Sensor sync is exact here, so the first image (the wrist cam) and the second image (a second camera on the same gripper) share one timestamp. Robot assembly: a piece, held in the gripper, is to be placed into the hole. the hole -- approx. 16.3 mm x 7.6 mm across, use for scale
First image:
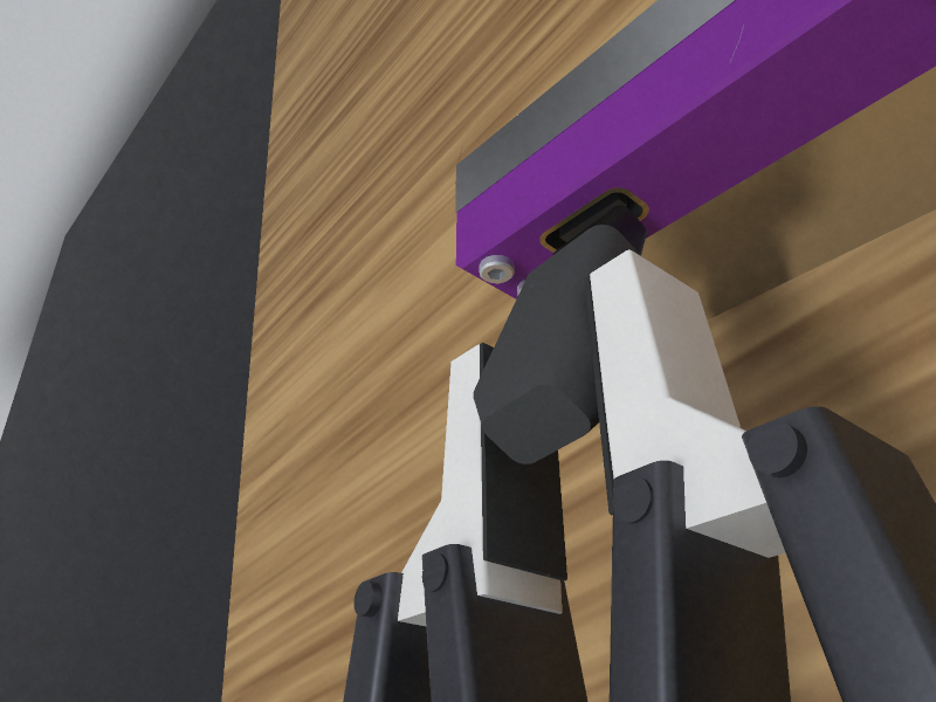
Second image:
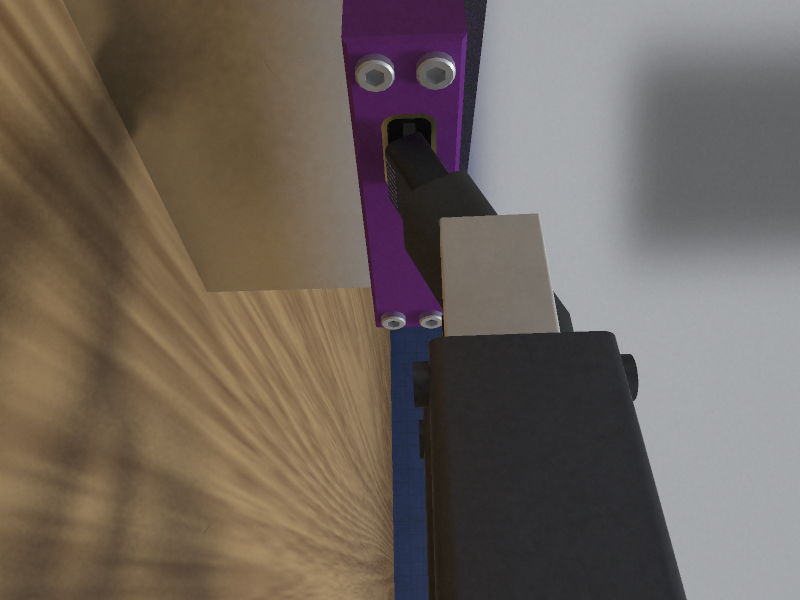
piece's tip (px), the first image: [598, 244]
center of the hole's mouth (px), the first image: [593, 225]
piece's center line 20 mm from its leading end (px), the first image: [575, 309]
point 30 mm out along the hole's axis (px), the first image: [609, 384]
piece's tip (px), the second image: [404, 167]
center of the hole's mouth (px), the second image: [409, 153]
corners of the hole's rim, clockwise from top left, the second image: [386, 119], [431, 117], [430, 183], [390, 185]
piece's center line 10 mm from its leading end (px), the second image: [431, 207]
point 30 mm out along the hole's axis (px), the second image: [414, 294]
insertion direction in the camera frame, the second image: [-0.01, -0.84, 0.54]
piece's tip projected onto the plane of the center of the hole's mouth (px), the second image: [403, 153]
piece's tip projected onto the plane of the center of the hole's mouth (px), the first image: [596, 228]
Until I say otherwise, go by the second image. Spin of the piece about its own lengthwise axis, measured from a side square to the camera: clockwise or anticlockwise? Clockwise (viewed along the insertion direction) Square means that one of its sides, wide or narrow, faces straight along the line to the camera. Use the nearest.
clockwise
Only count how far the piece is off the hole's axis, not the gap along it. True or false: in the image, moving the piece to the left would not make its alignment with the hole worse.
False
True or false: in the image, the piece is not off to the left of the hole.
False
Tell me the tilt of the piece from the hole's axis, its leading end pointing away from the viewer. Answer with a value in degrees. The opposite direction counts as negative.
-4
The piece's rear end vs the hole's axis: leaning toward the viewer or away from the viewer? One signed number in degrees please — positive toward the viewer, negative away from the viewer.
-4
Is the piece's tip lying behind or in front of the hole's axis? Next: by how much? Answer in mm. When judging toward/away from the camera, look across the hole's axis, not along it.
0 mm
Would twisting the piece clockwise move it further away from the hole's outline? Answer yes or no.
No
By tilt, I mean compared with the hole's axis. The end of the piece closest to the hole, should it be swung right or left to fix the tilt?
It should be swung right.
